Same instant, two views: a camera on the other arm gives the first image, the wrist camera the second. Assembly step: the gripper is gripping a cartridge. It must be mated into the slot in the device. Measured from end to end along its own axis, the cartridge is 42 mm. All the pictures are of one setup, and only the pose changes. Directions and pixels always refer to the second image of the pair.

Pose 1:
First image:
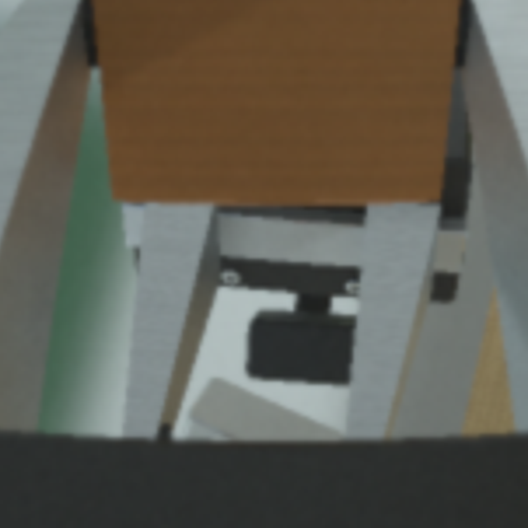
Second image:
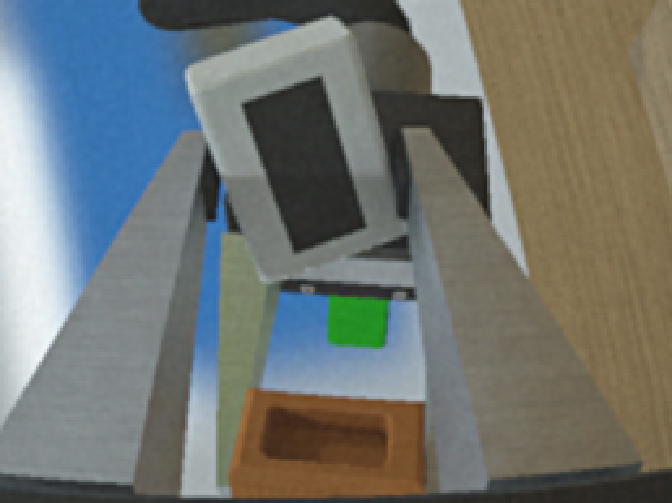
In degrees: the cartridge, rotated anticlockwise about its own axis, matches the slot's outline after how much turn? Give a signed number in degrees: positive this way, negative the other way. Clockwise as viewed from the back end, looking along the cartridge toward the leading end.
-20

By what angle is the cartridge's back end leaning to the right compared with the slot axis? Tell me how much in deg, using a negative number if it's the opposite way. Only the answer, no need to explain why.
-16

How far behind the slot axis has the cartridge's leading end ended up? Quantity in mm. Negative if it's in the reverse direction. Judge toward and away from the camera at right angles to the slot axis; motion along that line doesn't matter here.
2.5

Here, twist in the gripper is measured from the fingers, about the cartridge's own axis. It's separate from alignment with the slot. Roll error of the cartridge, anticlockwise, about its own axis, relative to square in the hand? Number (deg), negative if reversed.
12

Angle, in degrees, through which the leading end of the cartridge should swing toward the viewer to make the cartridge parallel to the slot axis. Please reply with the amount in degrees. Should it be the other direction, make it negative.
-7
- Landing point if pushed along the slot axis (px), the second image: (326, 427)

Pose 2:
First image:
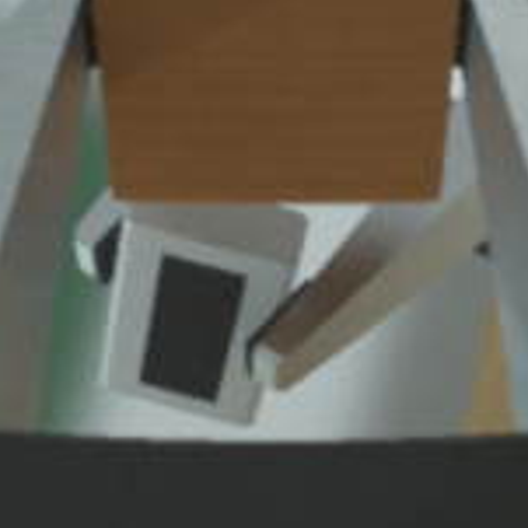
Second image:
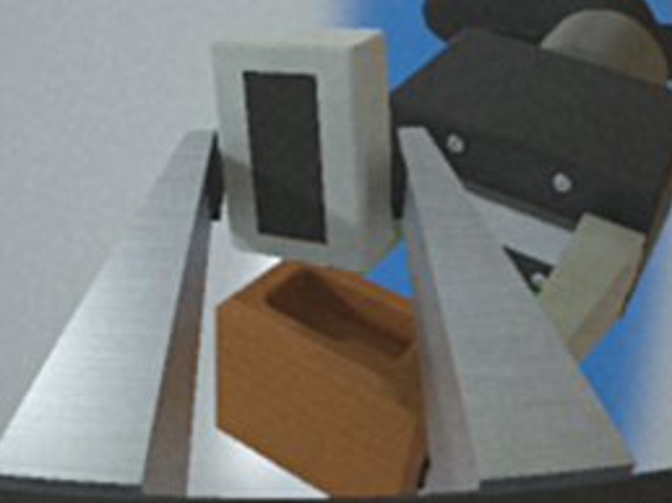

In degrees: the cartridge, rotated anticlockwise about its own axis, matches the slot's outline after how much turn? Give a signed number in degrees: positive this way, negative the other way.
-9

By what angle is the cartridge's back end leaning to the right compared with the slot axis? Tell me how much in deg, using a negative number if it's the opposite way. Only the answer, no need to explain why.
-9

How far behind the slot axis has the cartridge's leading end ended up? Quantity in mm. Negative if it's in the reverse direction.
2.5

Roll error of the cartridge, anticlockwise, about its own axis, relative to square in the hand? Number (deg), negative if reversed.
-27

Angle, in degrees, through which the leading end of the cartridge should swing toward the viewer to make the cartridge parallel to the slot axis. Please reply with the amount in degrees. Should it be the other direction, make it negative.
-7
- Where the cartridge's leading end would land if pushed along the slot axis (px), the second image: (306, 300)
